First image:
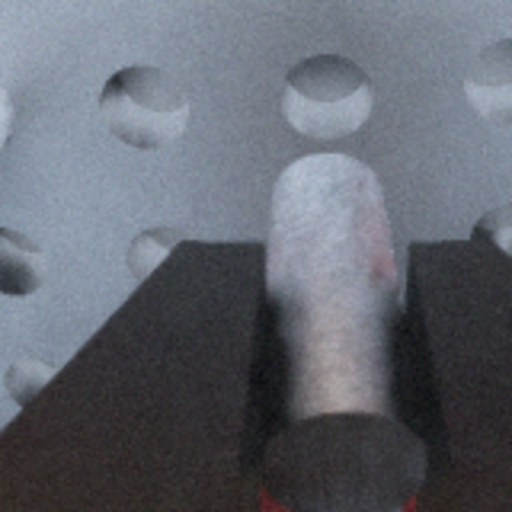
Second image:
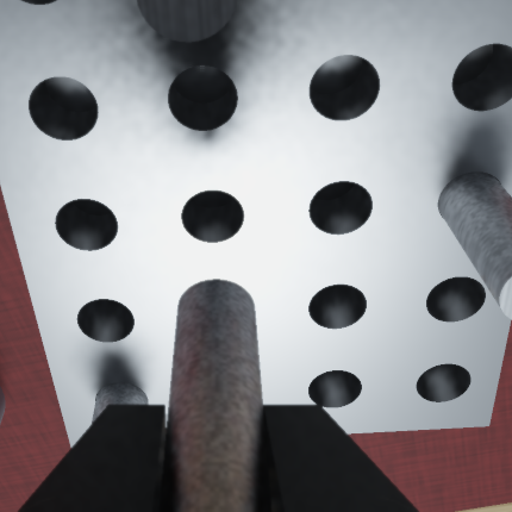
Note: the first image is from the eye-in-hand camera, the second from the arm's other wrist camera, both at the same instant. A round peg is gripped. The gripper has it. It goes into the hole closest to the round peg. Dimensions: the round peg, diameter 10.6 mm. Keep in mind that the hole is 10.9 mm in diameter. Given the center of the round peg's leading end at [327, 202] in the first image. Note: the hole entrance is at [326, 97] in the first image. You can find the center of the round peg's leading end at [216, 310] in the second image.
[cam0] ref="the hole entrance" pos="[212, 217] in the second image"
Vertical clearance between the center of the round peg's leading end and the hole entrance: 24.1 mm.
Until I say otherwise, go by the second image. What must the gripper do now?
Move the round peg 0.9 mm away from the camera. Then slide it straight in.
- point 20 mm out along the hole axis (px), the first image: [327, 174]
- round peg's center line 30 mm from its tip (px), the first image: [341, 417]
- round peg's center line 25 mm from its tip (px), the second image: [215, 481]
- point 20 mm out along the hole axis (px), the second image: [215, 295]
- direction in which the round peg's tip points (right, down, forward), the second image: [0.02, -0.45, 0.89]
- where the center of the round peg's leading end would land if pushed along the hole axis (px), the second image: [213, 212]
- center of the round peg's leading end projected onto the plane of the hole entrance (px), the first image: [326, 104]
